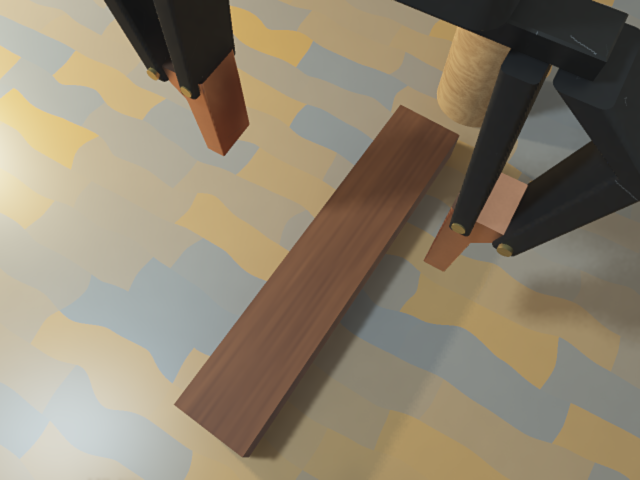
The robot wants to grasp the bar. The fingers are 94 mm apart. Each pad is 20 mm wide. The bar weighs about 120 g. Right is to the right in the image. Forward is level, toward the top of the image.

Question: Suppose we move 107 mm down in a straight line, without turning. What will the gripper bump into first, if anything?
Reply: The table
